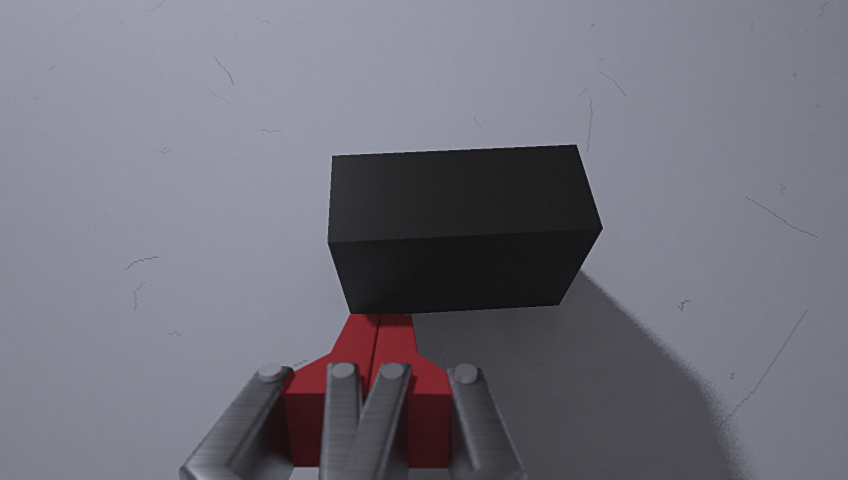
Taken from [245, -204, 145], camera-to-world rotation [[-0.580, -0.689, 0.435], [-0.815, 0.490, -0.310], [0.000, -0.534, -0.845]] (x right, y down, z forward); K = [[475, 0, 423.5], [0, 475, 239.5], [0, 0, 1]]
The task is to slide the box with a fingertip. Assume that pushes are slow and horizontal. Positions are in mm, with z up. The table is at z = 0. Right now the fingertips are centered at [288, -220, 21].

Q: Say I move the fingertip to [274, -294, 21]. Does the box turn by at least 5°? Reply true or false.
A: true

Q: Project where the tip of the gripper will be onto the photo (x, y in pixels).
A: [610, 246]

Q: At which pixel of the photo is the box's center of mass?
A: [455, 237]

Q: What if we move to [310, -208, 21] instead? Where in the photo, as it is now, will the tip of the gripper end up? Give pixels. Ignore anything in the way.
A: [304, 309]
